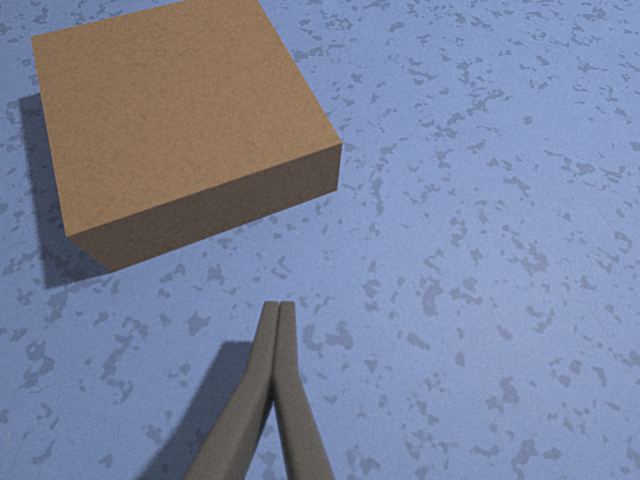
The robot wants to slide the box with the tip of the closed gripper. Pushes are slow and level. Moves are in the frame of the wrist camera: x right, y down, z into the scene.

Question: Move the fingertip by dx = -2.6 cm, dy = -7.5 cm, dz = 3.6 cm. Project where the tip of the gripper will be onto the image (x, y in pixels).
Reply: (227, 122)

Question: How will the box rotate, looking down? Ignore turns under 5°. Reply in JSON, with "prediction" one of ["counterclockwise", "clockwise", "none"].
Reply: {"prediction": "counterclockwise"}

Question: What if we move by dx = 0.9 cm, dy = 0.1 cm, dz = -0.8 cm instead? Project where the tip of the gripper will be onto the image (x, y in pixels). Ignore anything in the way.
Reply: (306, 327)

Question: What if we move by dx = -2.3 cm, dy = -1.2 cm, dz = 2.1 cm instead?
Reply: (224, 275)

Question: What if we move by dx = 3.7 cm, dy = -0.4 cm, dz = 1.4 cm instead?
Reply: (387, 300)
